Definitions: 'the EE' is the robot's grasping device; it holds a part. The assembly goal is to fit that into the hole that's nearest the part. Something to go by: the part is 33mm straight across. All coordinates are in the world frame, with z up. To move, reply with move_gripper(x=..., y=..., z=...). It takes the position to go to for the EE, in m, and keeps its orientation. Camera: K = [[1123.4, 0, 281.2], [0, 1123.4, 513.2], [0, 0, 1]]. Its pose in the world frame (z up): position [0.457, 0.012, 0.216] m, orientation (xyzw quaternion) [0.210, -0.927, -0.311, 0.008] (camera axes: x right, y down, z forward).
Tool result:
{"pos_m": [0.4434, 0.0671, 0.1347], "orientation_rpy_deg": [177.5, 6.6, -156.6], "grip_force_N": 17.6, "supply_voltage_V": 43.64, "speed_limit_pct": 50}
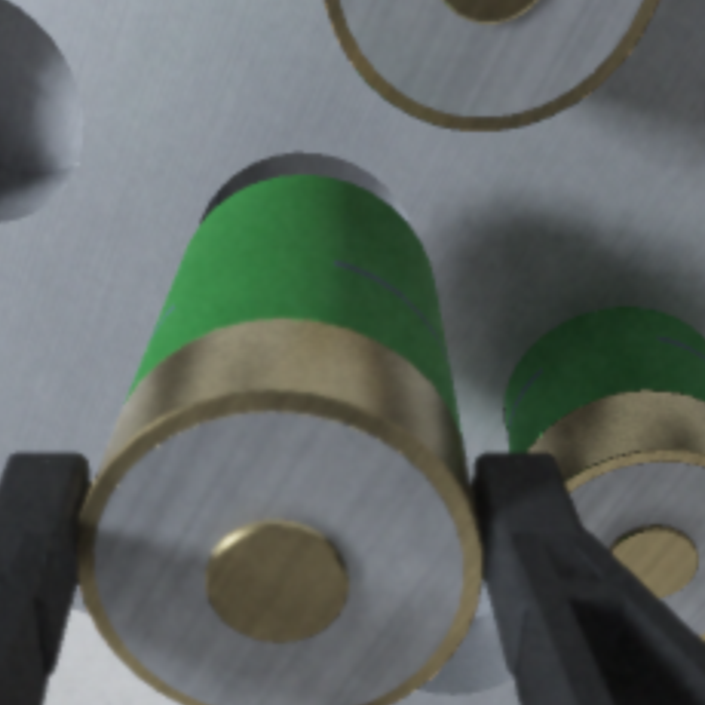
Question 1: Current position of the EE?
[0.4434, 0.0671, 0.1347]

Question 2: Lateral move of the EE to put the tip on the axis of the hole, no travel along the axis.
move_gripper(x=0.4434, y=0.0736, z=0.1347)

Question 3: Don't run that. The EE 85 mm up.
move_gripper(x=0.4434, y=0.0671, z=0.2197)

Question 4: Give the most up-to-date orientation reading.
[177.5, 6.6, -156.6]
